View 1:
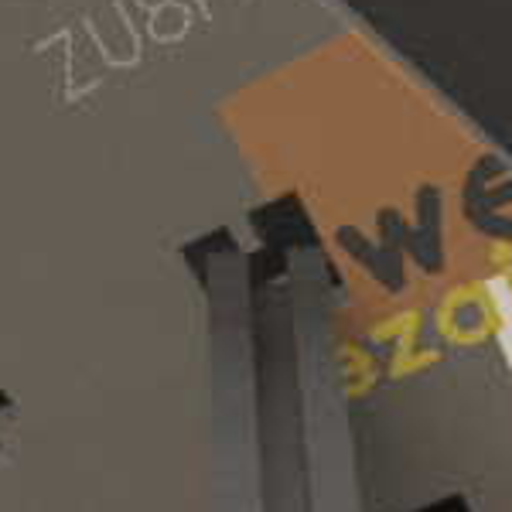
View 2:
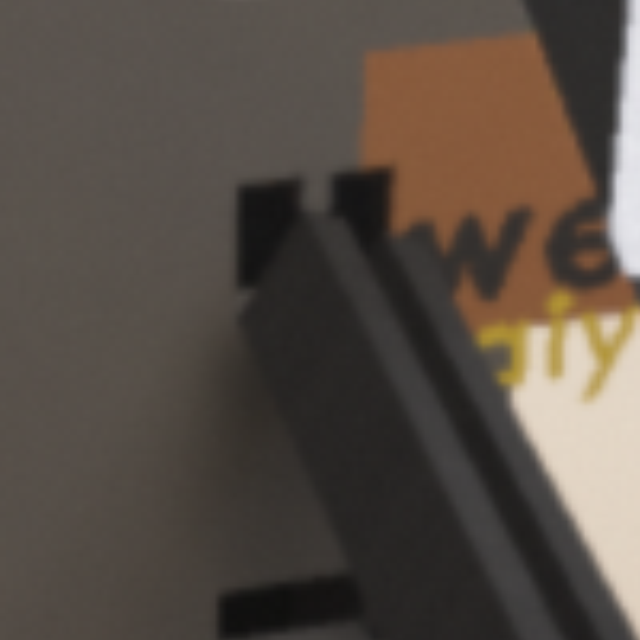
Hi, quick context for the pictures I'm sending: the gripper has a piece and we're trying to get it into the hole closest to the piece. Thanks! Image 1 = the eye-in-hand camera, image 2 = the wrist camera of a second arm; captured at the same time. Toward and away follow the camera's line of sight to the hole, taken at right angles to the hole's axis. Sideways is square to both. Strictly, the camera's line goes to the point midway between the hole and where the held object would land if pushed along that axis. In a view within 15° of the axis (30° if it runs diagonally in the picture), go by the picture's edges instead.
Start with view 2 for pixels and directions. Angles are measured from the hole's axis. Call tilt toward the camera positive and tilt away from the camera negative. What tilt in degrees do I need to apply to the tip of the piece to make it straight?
-6°
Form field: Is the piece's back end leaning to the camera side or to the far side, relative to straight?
The back end leans 6° to the far side.
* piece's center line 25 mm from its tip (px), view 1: (281, 473)
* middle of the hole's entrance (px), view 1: (266, 277)
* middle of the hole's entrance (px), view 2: (314, 247)
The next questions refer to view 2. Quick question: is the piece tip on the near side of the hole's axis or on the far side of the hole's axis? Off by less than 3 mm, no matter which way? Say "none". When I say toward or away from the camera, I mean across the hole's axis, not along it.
none
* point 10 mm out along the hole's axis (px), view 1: (264, 328)
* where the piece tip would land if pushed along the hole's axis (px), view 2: (313, 252)
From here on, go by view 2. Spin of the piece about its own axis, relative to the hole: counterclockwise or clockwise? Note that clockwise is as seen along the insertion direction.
clockwise
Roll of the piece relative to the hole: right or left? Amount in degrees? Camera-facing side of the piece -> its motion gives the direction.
right, 26 degrees
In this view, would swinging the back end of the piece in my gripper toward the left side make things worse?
Yes
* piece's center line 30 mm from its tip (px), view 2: (465, 551)
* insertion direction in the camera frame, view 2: [-0.28, -0.44, 0.86]
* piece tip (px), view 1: (267, 299)
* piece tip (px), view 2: (328, 277)
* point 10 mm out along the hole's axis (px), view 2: (356, 316)
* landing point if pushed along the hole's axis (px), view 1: (268, 281)
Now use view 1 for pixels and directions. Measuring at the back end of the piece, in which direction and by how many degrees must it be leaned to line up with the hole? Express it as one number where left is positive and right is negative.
+4°
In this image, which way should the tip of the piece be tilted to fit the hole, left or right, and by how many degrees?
Right, 4 degrees
